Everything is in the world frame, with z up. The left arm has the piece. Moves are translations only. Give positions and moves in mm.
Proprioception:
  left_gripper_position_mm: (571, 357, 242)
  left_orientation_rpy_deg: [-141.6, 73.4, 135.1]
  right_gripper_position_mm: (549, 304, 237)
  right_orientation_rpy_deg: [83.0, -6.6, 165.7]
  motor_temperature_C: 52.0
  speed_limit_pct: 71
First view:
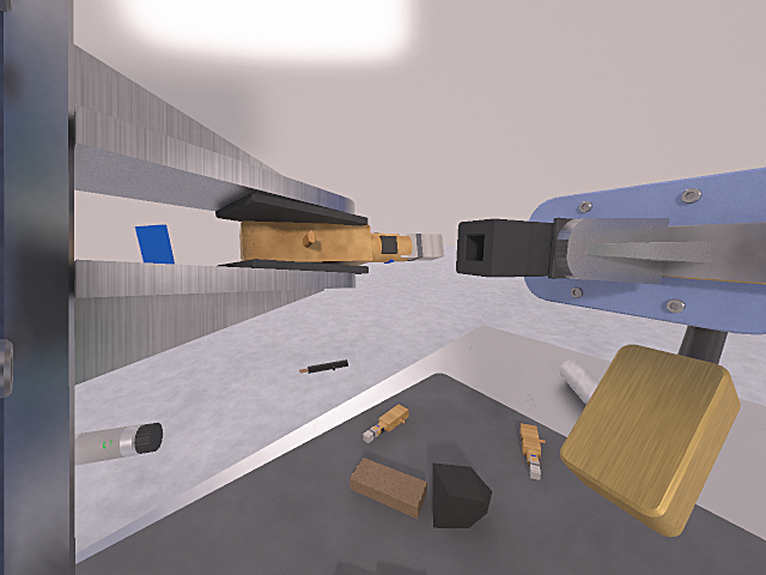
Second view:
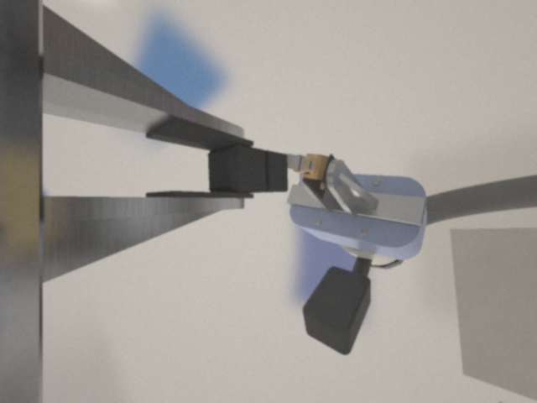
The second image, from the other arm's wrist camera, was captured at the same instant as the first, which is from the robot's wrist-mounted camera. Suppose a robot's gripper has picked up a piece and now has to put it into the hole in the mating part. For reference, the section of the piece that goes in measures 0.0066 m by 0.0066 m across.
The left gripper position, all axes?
(571, 357, 242)

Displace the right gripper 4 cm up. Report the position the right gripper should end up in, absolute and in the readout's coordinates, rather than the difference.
(549, 304, 277)
